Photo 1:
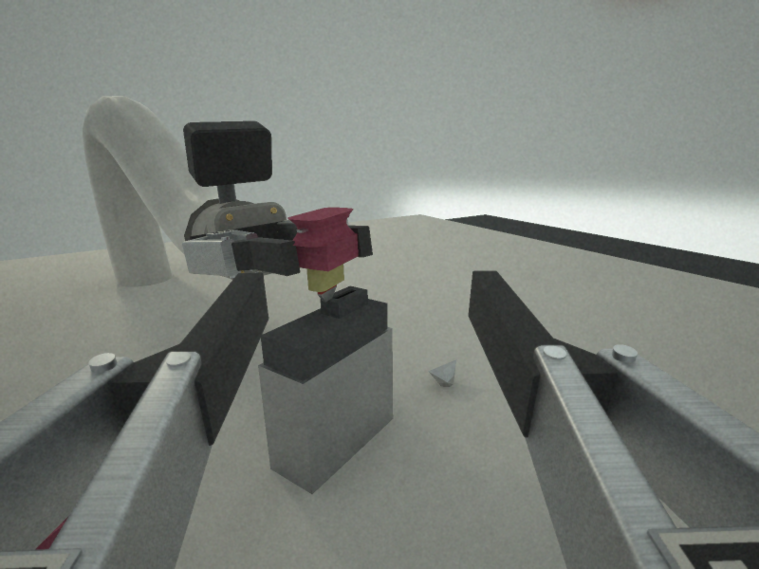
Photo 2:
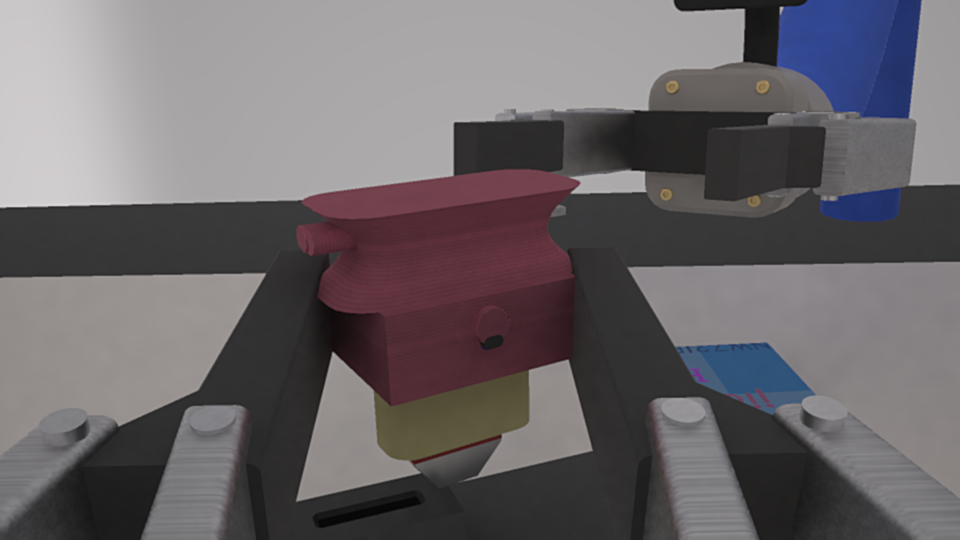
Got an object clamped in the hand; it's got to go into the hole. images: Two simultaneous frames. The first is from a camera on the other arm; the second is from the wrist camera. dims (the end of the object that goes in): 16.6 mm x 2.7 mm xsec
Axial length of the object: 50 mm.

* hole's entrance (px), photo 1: [344, 294]
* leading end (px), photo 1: [328, 299]
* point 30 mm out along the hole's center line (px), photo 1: [342, 245]
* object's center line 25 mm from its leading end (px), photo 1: [325, 258]
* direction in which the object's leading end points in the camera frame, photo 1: [0.02, 0.95, 0.32]
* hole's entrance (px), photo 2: [369, 508]
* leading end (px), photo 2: [457, 480]
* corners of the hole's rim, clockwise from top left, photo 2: [316, 515], [416, 492], [421, 501], [320, 525]
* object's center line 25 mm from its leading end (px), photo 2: [451, 343]
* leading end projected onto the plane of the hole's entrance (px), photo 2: [457, 486]
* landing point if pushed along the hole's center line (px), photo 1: [328, 301]
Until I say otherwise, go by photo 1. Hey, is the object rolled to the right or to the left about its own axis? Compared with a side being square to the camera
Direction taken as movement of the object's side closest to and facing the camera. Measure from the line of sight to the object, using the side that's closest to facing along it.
left
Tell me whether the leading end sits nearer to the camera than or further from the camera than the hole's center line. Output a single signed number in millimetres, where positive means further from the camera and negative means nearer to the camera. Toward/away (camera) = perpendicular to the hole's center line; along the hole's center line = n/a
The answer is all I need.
-11.7
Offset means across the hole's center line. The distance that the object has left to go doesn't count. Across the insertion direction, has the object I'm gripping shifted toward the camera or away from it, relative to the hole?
It has shifted toward the camera.
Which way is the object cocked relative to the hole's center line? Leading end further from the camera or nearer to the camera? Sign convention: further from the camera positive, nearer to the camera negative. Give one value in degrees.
+1
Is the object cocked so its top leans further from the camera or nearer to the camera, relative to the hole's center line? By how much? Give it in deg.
1° nearer
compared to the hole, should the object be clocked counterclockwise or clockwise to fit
clockwise
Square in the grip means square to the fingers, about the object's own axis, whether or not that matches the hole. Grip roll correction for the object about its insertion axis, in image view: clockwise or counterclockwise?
clockwise
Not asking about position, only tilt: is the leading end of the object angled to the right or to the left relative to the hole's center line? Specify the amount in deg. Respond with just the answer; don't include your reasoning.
0°
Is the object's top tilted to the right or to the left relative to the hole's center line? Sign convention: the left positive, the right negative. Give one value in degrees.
0
